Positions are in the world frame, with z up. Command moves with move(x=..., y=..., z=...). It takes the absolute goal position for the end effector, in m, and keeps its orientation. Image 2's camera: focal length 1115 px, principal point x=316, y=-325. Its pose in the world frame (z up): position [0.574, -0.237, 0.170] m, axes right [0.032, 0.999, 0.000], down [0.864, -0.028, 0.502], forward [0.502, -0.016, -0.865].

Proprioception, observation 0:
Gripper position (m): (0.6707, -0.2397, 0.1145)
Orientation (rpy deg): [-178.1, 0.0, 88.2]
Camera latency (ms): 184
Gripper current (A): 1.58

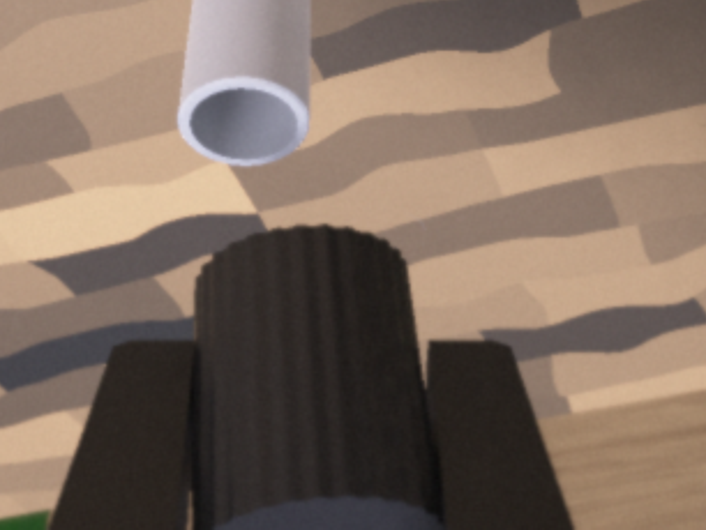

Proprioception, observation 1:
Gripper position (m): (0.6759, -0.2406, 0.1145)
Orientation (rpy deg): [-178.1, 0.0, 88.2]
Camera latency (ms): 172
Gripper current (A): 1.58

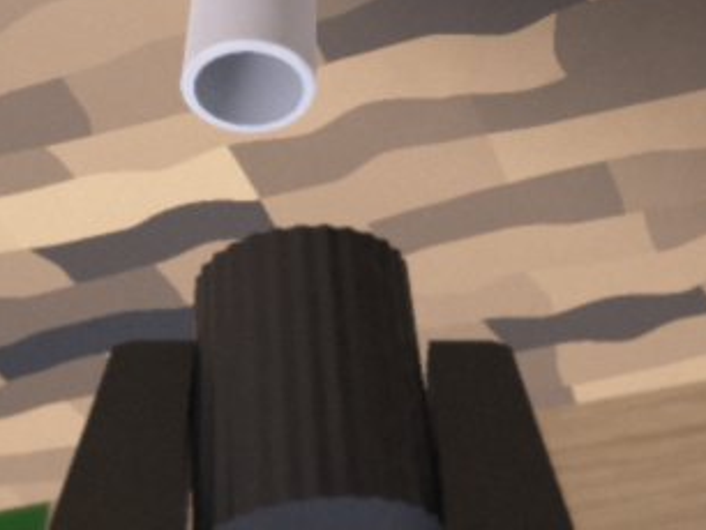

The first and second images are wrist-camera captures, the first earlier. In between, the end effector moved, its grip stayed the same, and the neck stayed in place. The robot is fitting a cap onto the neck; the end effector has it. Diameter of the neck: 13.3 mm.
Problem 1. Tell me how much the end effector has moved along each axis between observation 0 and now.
(0.0052, -0.0009, 0.0000)
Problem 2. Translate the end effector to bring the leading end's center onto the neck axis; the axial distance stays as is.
move(x=0.6651, y=-0.2455, z=0.1145)
